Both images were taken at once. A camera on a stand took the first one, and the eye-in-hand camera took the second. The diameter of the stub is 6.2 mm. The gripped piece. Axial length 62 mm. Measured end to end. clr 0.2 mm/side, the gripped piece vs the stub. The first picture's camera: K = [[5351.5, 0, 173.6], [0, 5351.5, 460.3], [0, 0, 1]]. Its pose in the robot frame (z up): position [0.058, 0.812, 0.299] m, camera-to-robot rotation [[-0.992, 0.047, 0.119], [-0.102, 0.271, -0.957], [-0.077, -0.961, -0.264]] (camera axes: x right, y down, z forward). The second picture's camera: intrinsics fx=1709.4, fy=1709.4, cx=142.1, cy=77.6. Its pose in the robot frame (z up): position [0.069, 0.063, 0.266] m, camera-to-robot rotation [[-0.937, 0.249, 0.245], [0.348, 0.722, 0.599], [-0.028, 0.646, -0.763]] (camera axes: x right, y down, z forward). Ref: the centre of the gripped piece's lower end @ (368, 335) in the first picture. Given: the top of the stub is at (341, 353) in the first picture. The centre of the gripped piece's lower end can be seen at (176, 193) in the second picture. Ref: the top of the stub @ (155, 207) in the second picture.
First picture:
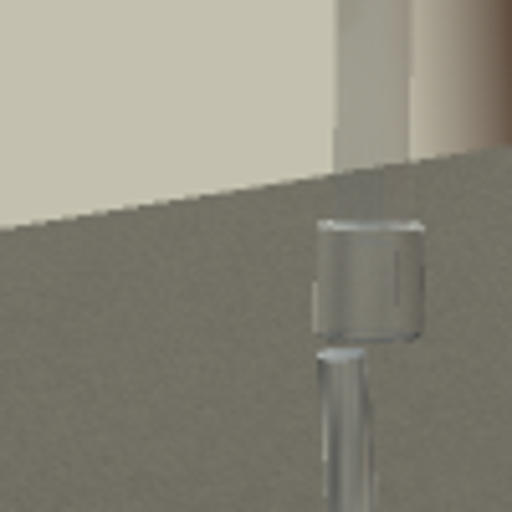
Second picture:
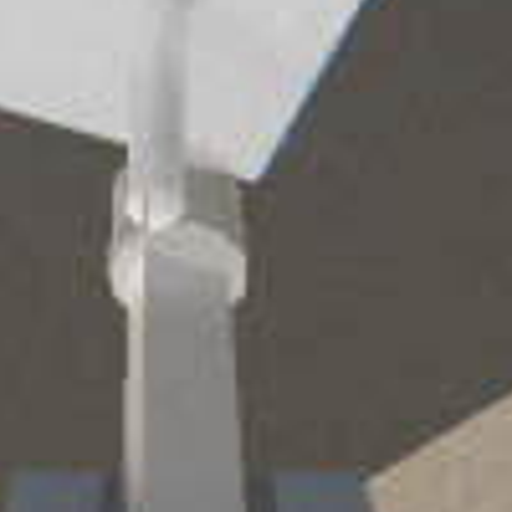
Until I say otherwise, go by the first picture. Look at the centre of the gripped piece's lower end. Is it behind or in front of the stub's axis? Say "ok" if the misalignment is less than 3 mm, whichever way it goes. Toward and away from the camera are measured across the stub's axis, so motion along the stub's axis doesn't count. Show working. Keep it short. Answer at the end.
The first picture: leading end at (368, 335), stub at (341, 353)
The second picture: leading end at (176, 193), stub at (155, 207)
Let g be the gap along the axis, d the offset away from the first picture's camera, and s the offset to the right in the first picture
s ≈ 3.5 mm
In the first picture it looks 2.0 mm out along the axis: 0.97 g + 0.25 d = 2.0
In the second picture it looks -1.5 mm out along the axis: 0.7 g - 0.64 d - 0.32 s = -1.5
Solving: g = 1.5 mm, d = 2.2 mm
Answer: ok

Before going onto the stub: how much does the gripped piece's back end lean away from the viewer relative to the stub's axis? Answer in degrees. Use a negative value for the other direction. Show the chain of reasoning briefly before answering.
If it were straight, the gripped piece would be seen about 76° from end-on
It's seen about 83° from end-on
Its back end leans 83 - 76 = 7° away from the viewer, so its leading end points toward the viewer
Answer: 7

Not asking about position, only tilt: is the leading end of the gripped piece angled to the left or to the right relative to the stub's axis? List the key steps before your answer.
Leading end at (368, 335)
30 mm back along its center line: (372, 91)
If it were straight, that would be at (351, 95)
The difference has a component of 21.1 px to the right
At about 8.25 px/mm, that's 21.1 / 8.25 = 2.6 mm
Its back end leans asin(2.6 / 30) = 5° that way, so its leading end points to the left
Answer: left

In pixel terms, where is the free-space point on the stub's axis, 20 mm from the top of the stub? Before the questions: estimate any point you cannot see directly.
(329, 194)

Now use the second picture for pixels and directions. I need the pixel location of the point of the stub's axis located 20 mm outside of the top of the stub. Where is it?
(150, 354)

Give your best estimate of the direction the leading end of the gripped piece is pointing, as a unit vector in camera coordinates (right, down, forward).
[0.00, -0.53, 0.85]

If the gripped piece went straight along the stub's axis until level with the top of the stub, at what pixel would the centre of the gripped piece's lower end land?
(176, 183)

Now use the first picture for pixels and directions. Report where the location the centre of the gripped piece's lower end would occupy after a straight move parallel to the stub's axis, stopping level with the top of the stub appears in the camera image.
(369, 347)

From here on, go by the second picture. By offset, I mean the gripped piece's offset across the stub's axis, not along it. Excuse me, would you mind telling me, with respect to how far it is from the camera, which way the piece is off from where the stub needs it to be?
Too near the camera

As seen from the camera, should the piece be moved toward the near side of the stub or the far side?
far

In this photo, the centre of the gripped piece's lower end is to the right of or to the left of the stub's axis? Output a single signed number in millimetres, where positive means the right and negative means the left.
2.1

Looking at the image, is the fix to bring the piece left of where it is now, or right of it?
The fix is to bring it left.

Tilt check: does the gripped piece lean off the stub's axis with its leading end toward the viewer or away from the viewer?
away
